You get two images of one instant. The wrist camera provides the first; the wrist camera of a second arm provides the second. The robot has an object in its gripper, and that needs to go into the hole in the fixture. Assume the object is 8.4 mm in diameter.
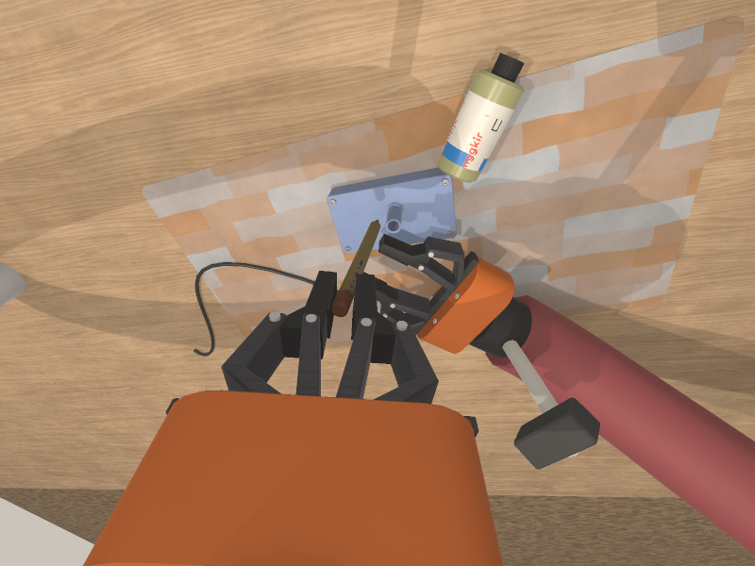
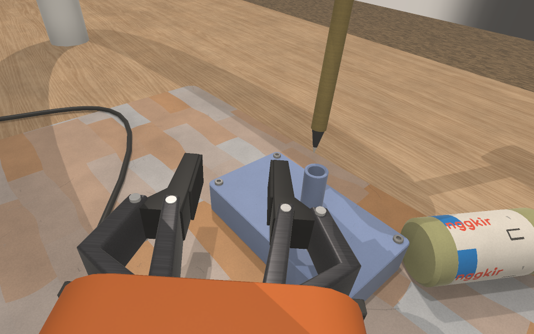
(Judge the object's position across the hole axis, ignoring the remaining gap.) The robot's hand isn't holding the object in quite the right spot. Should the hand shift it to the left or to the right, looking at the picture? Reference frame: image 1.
It should shift it to the right.
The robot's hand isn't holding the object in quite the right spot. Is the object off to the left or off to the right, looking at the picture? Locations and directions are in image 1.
It's off to the left.
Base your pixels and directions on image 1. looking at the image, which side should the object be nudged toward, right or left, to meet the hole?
right
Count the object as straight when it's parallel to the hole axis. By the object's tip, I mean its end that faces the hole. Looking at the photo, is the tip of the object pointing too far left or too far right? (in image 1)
It's pointing too far right.
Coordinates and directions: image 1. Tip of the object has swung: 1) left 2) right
2
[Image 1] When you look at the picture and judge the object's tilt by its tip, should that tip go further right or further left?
The tip should go further left.
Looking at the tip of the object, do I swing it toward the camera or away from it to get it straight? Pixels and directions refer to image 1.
Toward
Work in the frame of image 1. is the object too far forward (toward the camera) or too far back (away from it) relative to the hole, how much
too far forward, 5 mm
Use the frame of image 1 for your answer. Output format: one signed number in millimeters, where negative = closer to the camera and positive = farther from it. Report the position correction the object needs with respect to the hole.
5
